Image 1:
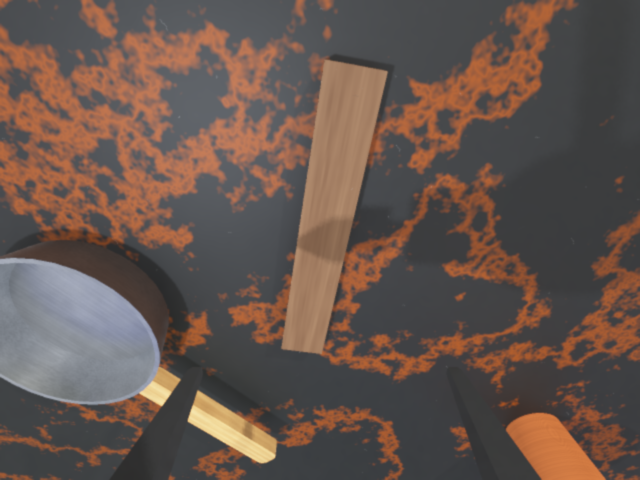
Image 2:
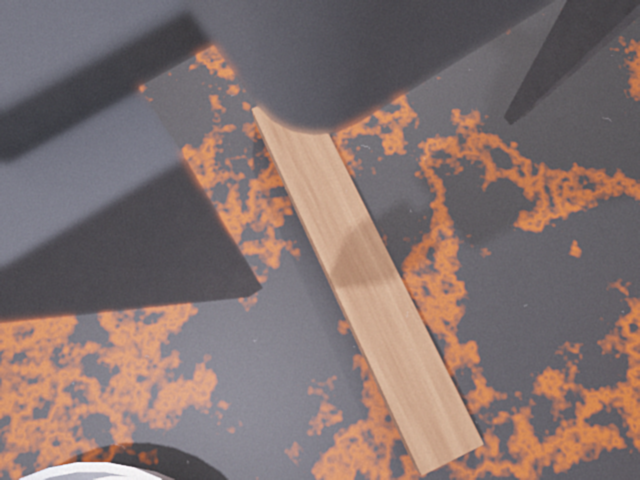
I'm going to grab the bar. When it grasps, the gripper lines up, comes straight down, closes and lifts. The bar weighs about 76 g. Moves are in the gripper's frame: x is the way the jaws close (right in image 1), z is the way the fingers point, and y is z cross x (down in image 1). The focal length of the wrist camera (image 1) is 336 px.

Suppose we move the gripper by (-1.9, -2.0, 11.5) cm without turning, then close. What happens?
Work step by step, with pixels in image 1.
Open fingertips: (222, 213) and (370, 212)
Their height above the table: 0.8 cm
Way in: clear.
The fingers overlap it by 0.9 cm from their tips.
Width at the pads: 3.4 cm
Once gripped, the pads press on it head-on.
Weight: about 76 g
Center of mass: (322, 234), 1.7 cm horizontally from the middle of where it's gripped
The pads can hold that.
Answer: It's held firmly, and lifts cleanly.

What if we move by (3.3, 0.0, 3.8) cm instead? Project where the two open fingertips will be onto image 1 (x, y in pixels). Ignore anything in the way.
(289, 310) and (488, 309)

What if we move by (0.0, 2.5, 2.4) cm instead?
(225, 365) and (423, 365)

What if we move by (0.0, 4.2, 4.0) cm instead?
(237, 363) and (411, 363)

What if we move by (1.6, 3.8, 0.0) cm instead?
(250, 424) and (467, 425)
